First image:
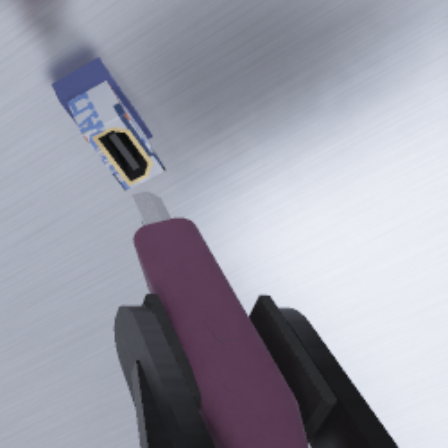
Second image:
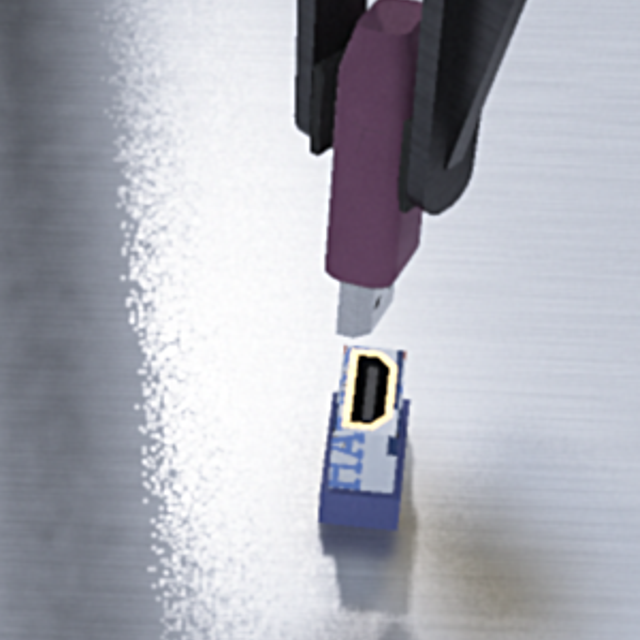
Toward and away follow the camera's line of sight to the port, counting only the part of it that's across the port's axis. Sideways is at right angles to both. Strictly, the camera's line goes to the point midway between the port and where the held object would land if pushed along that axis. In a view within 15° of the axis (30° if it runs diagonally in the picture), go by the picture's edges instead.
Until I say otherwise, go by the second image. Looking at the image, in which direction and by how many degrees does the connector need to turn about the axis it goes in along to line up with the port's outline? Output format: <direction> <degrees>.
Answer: counterclockwise 15
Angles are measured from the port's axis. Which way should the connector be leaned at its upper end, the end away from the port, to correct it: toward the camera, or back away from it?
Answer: Toward the camera
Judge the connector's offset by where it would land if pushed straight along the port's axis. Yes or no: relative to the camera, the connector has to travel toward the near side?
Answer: No
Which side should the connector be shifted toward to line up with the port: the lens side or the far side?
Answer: the far side
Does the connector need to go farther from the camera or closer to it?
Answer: Farther from the camera, by 1.4 mm.
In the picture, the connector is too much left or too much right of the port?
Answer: Too much left
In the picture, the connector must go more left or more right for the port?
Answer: More right
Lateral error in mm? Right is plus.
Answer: -1.4 mm
